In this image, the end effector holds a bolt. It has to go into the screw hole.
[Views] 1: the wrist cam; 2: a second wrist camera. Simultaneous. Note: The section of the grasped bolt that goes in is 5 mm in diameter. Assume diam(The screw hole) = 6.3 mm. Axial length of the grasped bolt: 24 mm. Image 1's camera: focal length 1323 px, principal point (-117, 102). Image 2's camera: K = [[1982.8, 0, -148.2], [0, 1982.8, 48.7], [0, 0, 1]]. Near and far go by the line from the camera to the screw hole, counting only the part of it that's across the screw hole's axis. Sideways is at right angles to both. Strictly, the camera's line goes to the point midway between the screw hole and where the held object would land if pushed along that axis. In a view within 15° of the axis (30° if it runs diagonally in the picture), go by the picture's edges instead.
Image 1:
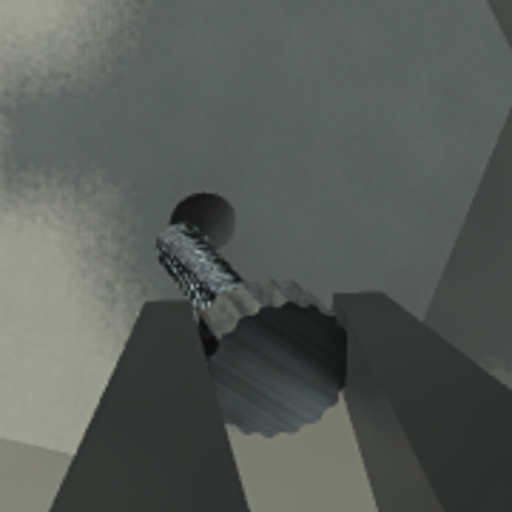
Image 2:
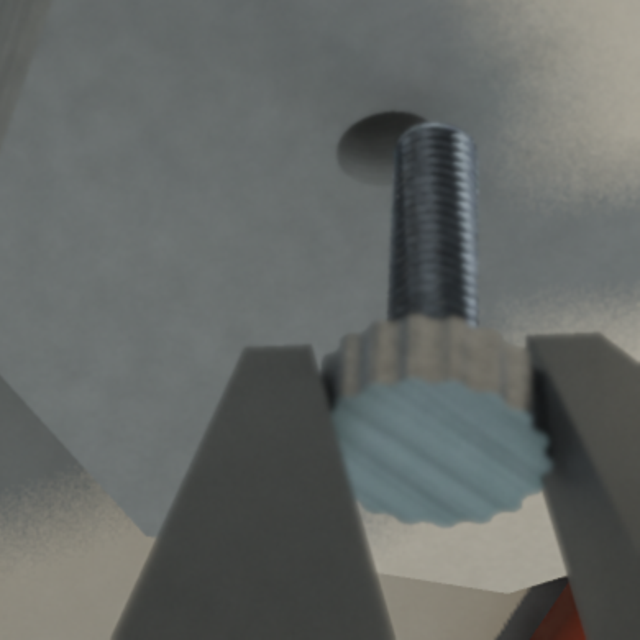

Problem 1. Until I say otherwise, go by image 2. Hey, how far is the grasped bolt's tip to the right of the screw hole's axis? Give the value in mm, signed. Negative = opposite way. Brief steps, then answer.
Leading end at (435, 149), screw hole at (387, 148)
Gap along the axis ≈ 1.8 mm
Pushed straight in, it lands at (430, 130)
Its miss has a component of 45.9 px to the right
Scale that way ≈ 16.73 px/mm
Offset = 45.9 / 16.73 = 2.7 mm
Answer: 2.7

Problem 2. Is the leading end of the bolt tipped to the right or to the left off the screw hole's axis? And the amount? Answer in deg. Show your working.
Leading end at (435, 149)
20 mm back along its center line: (430, 402)
If it were straight, that would be at (506, 406)
The difference has a component of 72.1 px to the left
At about 19.42 px/mm, that's 72.1 / 19.42 = 3.7 mm
Its tail end leans asin(3.7 / 20) = 11° that way, so its leading end points to the right
Answer: right, 11°

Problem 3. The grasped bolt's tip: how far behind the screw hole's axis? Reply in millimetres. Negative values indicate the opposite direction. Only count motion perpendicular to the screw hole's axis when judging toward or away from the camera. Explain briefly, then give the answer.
Image 2: leading end at (435, 149), screw hole at (387, 148)
Image 1: leading end at (179, 245), screw hole at (203, 223)
Let g be the gap along the axis, d the offset away from image 2's camera, and s the offset to the right in image 2
s ≈ 2.7 mm
In image 2 it looks 0.7 mm out along the axis: 0.7 g + 0.72 d - 0.01 s = 0.7
In image 1 it looks 1.3 mm out along the axis: 0.43 g - 0.9 d - 0.06 s = 1.3
Solving: g = 1.8 mm, d = -0.8 mm
Answer: -0.8
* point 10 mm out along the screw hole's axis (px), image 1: (220, 269)
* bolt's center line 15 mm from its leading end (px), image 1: (238, 319)
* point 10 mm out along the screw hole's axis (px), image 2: (416, 265)
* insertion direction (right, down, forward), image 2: [0.04, -0.64, 0.77]
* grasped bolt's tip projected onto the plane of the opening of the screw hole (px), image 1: (177, 237)

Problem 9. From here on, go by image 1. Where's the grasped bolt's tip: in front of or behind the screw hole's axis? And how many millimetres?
behind, 0.6 mm
